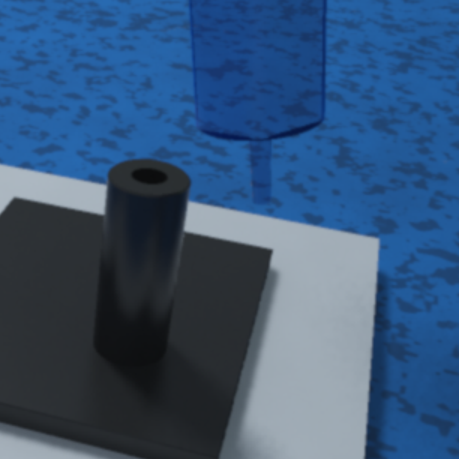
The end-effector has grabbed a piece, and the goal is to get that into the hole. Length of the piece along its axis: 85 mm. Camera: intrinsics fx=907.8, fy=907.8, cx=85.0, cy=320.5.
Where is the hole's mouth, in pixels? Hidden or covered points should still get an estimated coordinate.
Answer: [149, 176]
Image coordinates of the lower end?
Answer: [261, 201]
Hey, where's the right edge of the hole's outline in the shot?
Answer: [167, 178]
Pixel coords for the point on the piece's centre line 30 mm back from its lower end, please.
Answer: [257, 38]
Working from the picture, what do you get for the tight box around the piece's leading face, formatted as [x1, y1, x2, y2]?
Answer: [252, 197, 270, 204]
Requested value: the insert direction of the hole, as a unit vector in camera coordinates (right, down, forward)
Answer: [-0.07, 0.82, 0.57]
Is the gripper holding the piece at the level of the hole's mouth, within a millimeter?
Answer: Yes
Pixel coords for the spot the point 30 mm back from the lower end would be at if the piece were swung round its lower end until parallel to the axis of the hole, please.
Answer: [293, 41]
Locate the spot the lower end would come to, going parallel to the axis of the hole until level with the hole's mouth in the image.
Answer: [261, 203]
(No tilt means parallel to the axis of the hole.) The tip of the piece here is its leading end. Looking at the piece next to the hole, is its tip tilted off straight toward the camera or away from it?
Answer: Its tip is tilted off toward the camera.
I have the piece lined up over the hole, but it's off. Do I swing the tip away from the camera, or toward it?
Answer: Away from the camera.
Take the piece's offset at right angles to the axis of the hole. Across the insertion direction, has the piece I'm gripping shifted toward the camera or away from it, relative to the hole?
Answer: It has shifted toward the camera.
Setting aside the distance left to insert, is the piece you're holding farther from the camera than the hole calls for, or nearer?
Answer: Nearer
